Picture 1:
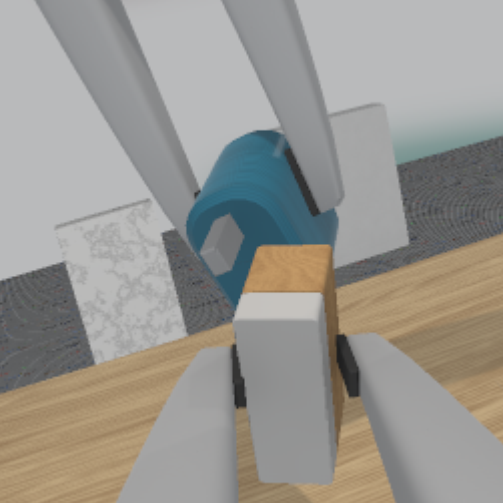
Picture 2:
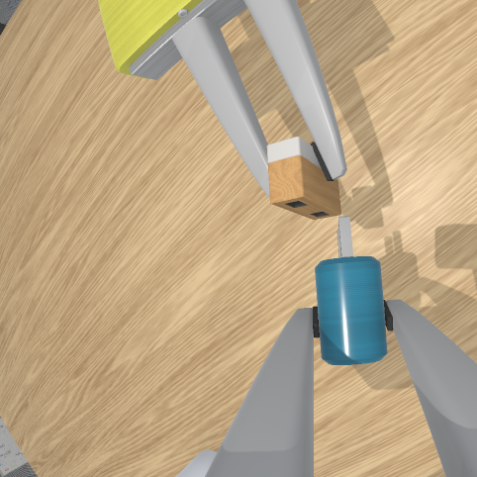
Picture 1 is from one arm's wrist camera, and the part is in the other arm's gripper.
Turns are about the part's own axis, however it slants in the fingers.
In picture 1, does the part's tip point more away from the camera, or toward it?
Toward
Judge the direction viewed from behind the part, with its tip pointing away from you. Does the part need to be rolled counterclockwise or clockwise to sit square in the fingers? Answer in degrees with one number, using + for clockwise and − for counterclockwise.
0
